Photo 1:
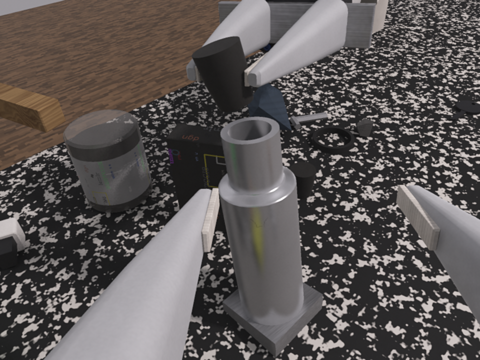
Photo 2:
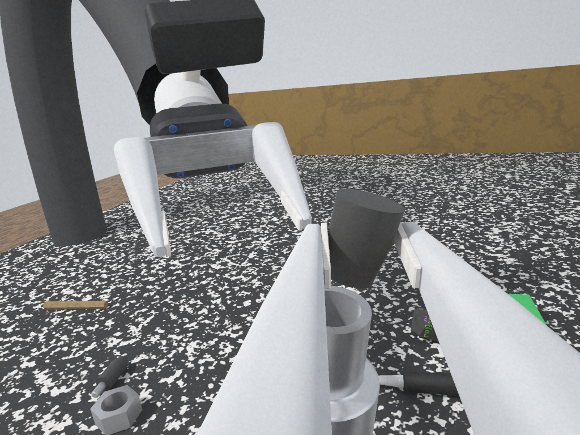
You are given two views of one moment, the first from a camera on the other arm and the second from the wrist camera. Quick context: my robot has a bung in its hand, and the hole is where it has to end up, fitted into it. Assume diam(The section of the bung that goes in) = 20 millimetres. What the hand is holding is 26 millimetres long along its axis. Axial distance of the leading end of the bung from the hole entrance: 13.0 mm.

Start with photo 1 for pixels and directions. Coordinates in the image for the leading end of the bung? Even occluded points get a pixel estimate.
[236, 103]
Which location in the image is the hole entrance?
[249, 129]
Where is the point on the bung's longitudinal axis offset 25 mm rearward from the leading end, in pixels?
[216, 49]
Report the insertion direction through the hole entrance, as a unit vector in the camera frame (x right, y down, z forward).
[0.13, 0.82, 0.55]
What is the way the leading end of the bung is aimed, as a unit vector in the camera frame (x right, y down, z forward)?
[0.33, 0.79, 0.52]
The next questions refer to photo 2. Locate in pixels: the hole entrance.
[330, 307]
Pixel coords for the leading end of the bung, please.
[348, 275]
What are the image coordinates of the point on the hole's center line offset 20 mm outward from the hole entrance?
[334, 255]
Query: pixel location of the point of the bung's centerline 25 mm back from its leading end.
[369, 203]
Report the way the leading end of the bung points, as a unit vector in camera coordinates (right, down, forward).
[-0.22, 0.93, 0.31]
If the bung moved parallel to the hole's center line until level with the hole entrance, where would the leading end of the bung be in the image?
[345, 308]
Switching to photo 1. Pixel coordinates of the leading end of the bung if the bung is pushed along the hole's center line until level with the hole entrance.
[240, 129]
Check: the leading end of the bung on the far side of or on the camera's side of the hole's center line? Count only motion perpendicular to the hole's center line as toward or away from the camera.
Far side
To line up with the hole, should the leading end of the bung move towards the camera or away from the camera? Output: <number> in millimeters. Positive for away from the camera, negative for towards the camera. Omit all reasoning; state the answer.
-2
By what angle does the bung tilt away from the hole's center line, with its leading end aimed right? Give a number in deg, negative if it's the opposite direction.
11
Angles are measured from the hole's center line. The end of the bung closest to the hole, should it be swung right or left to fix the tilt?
It should be swung left.
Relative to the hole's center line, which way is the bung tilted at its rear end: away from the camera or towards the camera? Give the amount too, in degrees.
Away, 1 degree
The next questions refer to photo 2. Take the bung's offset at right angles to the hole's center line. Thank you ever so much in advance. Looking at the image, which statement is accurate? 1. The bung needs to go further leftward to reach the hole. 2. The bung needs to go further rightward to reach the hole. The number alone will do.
1
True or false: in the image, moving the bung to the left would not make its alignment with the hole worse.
True
